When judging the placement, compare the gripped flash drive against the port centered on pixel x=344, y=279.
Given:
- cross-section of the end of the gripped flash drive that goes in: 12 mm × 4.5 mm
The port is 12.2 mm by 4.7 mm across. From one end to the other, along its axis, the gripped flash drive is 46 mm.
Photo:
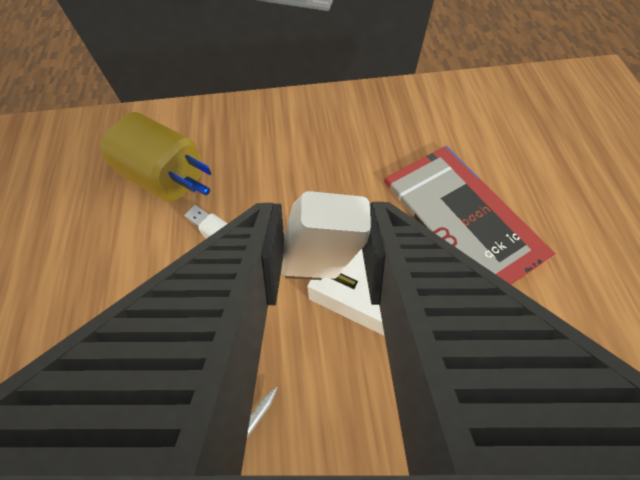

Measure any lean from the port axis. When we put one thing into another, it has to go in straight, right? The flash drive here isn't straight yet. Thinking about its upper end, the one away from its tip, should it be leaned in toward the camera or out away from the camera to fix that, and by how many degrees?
Out away from the camera, 5 degrees.
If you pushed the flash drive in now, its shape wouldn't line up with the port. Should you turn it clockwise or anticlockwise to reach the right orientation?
Turn it clockwise.
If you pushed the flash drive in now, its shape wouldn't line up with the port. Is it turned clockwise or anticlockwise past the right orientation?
It's turned anticlockwise past it.
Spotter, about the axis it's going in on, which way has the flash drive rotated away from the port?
Counterclockwise
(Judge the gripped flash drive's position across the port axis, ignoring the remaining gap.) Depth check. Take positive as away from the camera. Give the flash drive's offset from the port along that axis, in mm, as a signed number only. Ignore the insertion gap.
-14
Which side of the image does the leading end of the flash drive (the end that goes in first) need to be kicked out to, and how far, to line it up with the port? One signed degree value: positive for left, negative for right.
-12°
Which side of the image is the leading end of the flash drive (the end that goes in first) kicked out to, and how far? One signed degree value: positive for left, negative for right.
12°
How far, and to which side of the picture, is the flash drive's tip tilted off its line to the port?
12° to the left
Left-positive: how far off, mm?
15 mm
